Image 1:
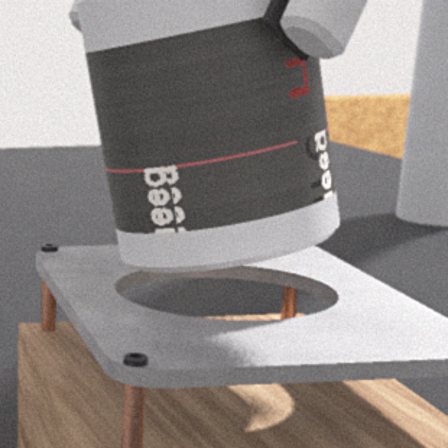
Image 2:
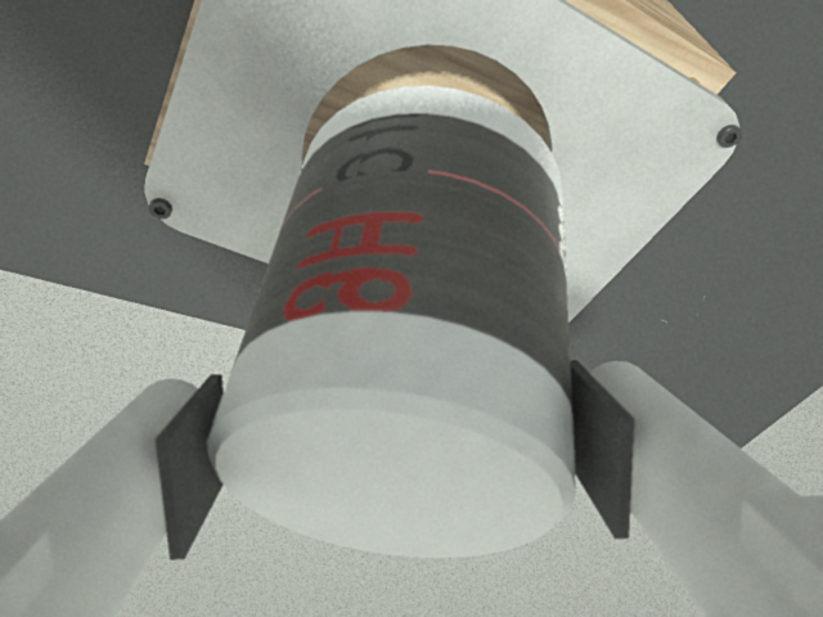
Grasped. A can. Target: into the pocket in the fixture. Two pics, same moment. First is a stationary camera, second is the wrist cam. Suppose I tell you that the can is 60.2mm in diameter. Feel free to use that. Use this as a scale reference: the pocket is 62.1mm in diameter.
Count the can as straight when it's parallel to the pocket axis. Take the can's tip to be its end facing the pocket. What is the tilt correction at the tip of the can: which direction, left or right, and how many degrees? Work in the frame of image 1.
Left, 12°
